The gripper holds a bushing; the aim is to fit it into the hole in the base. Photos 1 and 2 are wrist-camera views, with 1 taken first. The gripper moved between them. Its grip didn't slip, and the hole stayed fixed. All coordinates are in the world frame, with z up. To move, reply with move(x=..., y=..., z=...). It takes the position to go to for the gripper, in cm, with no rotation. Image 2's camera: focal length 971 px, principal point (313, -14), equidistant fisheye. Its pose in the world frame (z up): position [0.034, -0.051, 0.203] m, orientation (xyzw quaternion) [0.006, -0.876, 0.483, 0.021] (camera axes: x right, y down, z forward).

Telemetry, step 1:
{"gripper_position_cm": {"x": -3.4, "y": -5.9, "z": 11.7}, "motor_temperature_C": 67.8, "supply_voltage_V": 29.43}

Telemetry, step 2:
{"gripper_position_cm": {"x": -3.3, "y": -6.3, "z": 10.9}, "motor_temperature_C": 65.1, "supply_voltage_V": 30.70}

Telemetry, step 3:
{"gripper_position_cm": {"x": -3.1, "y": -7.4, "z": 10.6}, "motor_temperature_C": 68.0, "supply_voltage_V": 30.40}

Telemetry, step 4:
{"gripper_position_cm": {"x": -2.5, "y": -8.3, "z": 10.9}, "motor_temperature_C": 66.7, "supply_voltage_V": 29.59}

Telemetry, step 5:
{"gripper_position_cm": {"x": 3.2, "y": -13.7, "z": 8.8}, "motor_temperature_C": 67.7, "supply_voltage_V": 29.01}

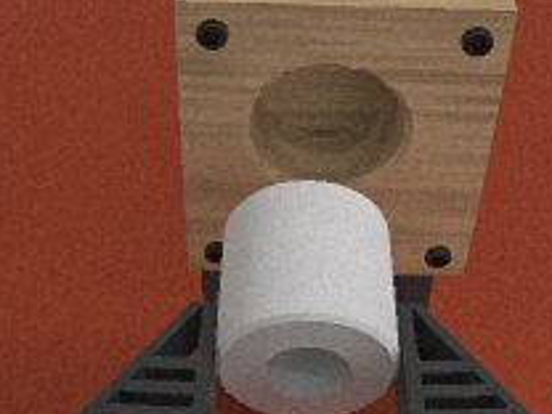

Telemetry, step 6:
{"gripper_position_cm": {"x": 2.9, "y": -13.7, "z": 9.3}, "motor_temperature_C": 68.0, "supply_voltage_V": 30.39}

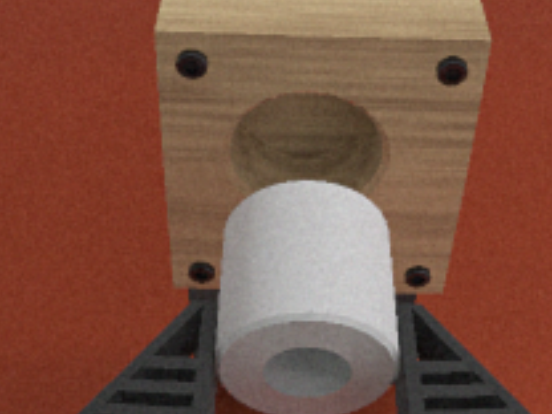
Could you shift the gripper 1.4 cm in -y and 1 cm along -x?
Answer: move(x=1.9, y=-15.1, z=9.3)
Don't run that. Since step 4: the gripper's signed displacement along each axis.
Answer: {"x": 5.4, "y": -5.4, "z": -1.6}
